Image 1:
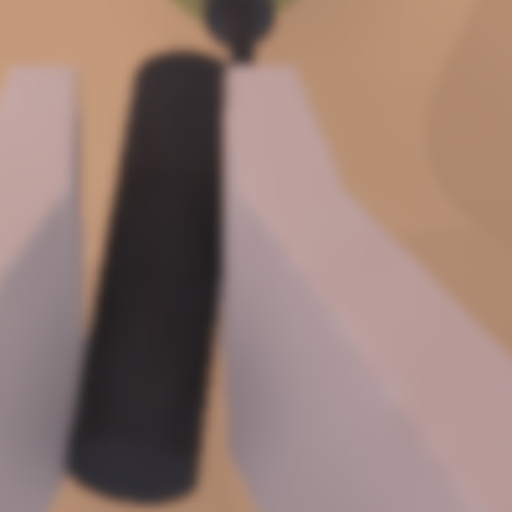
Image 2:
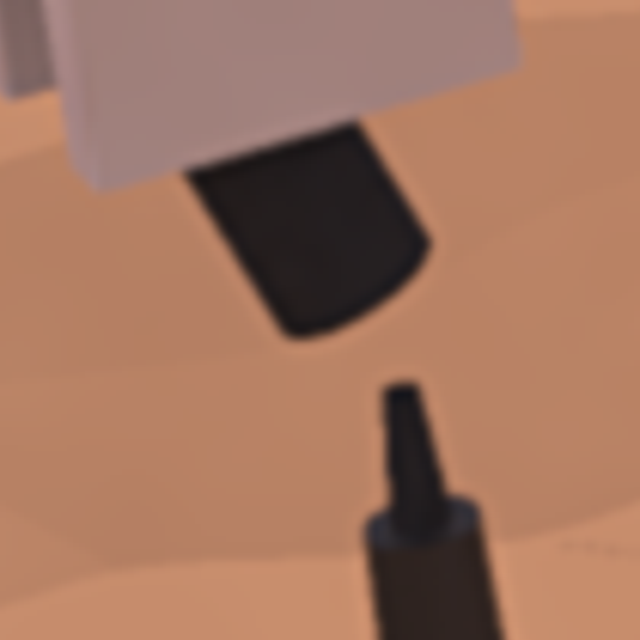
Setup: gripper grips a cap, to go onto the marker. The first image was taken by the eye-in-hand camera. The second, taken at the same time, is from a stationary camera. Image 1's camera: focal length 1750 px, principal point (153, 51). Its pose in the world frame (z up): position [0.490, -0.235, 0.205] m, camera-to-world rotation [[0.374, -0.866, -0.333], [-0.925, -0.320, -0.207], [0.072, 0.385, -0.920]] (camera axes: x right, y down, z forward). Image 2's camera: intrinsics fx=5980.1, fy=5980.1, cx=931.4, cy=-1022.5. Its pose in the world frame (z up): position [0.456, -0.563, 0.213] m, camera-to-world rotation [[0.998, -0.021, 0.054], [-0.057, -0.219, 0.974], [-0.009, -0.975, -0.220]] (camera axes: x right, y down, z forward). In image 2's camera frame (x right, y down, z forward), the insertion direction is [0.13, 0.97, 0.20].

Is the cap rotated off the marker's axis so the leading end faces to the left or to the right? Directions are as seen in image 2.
right
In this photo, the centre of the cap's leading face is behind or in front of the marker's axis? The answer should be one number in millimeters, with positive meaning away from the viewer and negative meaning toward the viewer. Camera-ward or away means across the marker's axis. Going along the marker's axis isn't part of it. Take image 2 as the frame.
4.3
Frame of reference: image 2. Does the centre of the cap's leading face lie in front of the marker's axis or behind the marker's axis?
behind
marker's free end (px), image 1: (243, 59)
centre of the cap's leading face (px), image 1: (189, 84)
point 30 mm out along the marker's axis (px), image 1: (263, 273)
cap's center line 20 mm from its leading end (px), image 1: (158, 290)
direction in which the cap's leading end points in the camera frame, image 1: [0.13, -0.74, 0.66]
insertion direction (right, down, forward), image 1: [0.00, -0.48, 0.88]
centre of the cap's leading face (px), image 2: (358, 289)
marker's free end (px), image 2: (400, 388)
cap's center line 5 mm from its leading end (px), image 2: (311, 212)
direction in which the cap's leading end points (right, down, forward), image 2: [0.48, 0.85, 0.20]
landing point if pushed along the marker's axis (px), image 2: (370, 360)
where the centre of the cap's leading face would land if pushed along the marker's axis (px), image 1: (188, 60)
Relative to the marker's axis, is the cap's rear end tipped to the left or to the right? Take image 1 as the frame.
left
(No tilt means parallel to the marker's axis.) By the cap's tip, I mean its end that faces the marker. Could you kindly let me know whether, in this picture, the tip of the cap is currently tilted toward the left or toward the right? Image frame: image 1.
The tip is tilted toward the right.
